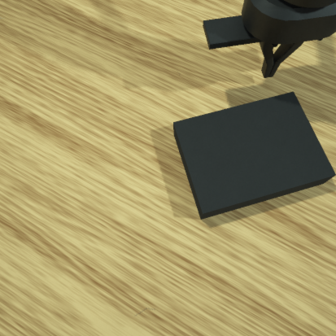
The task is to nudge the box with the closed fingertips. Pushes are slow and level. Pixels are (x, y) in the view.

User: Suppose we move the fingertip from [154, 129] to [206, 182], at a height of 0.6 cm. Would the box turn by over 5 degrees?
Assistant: Yes
